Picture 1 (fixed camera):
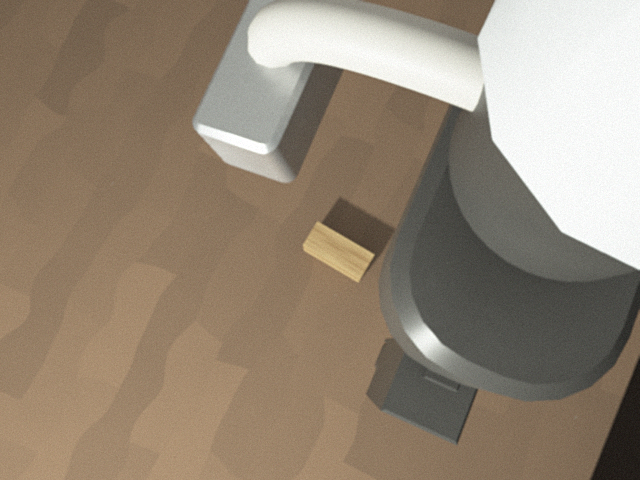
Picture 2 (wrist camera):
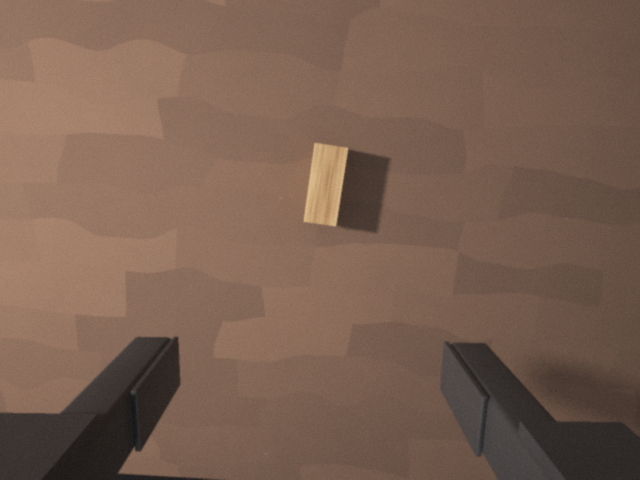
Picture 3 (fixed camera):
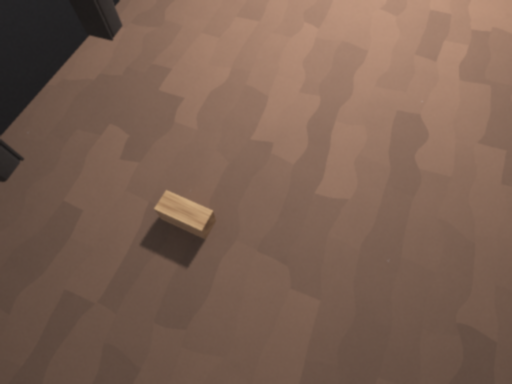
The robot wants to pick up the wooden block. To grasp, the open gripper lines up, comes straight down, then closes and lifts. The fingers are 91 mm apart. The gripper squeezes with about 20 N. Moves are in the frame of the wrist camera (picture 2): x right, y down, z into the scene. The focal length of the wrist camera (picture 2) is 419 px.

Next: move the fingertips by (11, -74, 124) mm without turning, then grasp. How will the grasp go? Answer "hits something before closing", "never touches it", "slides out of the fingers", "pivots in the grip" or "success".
success
